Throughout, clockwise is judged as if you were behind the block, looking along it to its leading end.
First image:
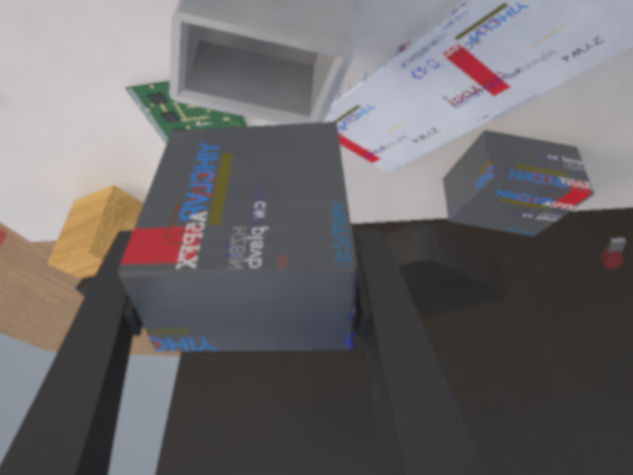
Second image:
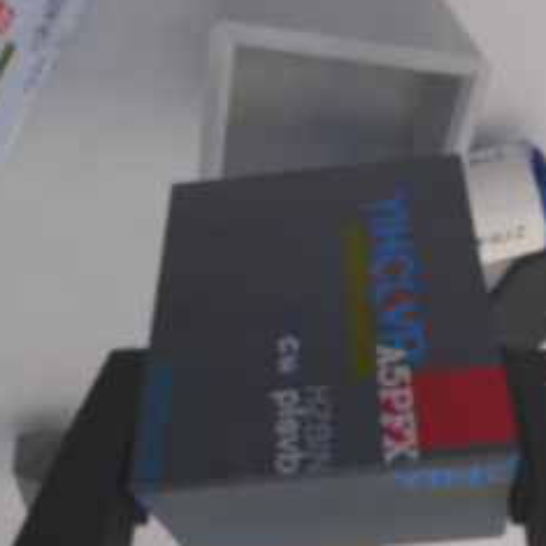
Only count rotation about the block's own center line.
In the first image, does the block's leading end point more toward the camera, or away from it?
away
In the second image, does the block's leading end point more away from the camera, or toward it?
away
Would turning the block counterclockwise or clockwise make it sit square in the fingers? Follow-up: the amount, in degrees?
6° clockwise
